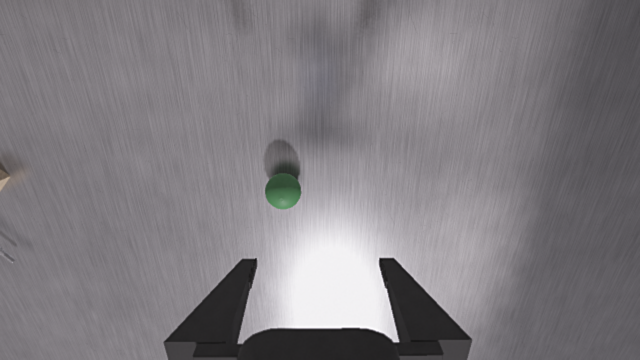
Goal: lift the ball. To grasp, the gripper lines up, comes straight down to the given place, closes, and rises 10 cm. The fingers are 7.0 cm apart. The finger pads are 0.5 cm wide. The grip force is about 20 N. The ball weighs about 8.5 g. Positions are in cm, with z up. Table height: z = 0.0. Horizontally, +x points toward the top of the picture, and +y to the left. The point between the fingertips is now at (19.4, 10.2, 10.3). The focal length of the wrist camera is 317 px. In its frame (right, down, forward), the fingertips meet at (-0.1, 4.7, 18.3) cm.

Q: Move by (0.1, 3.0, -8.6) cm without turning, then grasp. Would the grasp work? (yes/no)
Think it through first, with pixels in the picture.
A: Open fingertips: (238, 193) and (323, 193)
Their height above the table: 1.7 cm
Way in: clear.
The fingers overlap it by 1.3 cm from their tips.
Width at the pads: 2.8 cm
Once gripped, the pads press on it about 10° from head-on.
Weight: about 8.5 g
Center of mass: (283, 191), 0.1 cm horizontally from the middle of where it's gripped
The pads can hold that.
Answer: yes

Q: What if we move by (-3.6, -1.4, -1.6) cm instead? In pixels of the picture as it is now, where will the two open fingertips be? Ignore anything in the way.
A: (286, 289) and (390, 288)

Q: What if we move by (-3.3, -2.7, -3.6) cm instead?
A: (307, 266) and (404, 266)

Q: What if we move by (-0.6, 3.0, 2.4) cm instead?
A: (191, 301) and (328, 300)

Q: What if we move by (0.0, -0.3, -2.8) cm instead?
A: (269, 234) and (375, 233)
